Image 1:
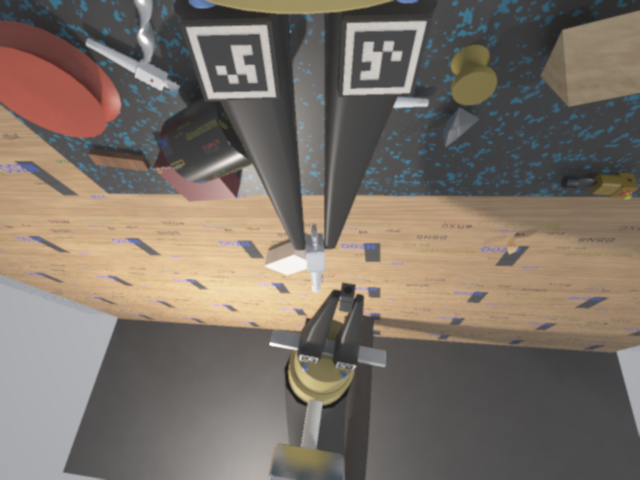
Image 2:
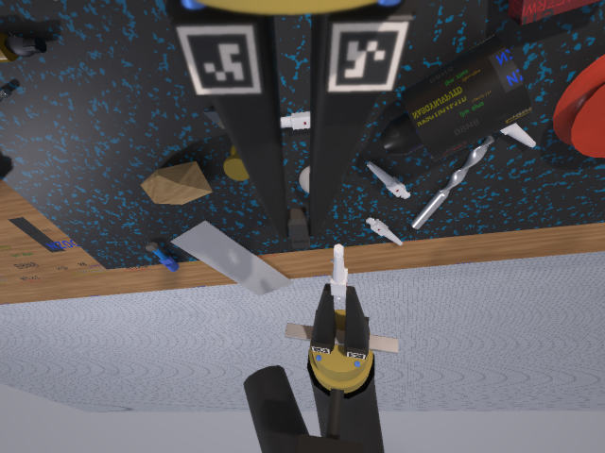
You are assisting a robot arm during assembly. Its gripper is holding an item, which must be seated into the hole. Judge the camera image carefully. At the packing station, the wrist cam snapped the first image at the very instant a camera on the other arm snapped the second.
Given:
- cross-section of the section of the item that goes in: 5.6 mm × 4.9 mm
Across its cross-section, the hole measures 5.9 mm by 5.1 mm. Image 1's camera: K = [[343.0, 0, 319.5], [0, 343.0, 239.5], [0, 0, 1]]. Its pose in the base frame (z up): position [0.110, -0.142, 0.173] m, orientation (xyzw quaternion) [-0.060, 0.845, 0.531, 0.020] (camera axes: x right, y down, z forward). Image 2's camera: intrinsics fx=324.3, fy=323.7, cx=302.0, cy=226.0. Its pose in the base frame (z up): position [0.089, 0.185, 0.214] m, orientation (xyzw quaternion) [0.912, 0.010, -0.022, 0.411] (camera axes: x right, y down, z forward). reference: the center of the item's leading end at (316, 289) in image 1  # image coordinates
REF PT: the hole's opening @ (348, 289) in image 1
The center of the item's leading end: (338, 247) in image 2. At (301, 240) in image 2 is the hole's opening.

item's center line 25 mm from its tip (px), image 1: (315, 269)
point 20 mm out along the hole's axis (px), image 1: (350, 273)
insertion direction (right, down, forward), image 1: [0.00, 0.57, 0.82]
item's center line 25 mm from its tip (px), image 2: (339, 270)
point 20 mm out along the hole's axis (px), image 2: (305, 258)
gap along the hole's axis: 3 mm
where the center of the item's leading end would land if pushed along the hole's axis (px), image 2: (338, 244)
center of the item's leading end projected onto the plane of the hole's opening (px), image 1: (316, 291)
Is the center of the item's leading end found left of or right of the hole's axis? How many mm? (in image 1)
19 mm left
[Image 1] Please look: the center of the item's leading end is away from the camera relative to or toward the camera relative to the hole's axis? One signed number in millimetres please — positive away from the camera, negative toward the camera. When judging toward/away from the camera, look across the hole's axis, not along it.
-3
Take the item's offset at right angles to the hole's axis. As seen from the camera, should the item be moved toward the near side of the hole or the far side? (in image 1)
far
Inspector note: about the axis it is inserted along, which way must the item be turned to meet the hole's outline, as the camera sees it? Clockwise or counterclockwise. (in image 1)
clockwise
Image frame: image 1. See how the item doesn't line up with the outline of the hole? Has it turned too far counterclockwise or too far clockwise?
counterclockwise
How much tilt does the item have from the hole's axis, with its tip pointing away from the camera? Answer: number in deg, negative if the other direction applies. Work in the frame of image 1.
2.3
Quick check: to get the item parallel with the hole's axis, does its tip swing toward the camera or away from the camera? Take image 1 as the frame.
toward
